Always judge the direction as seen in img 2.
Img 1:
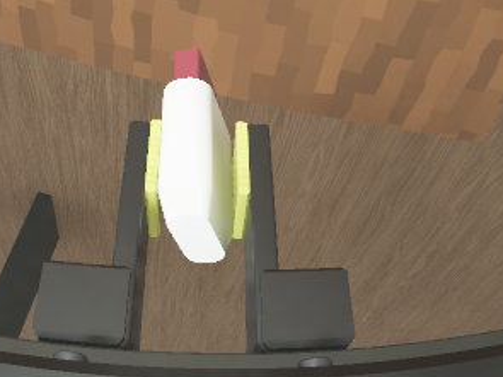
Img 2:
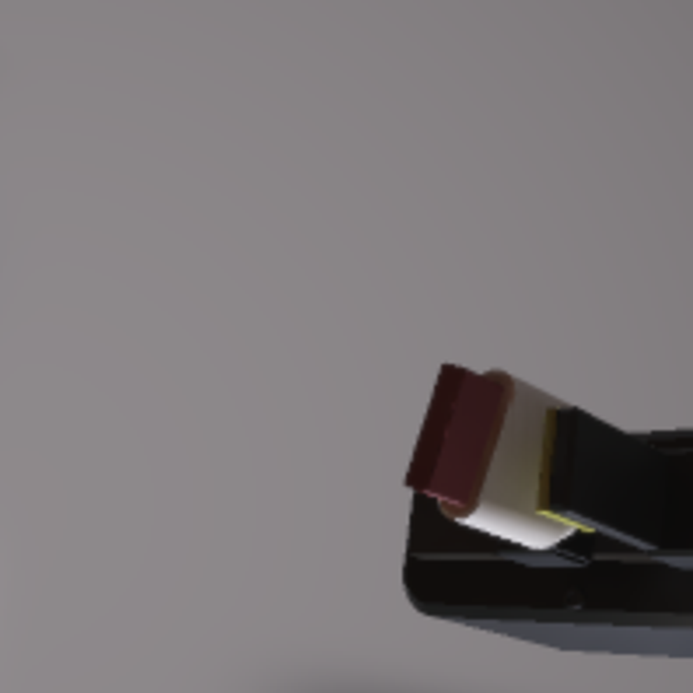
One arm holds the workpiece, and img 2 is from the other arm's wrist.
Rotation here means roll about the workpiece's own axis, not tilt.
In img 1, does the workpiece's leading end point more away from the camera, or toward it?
Away
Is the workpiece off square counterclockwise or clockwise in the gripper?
Clockwise
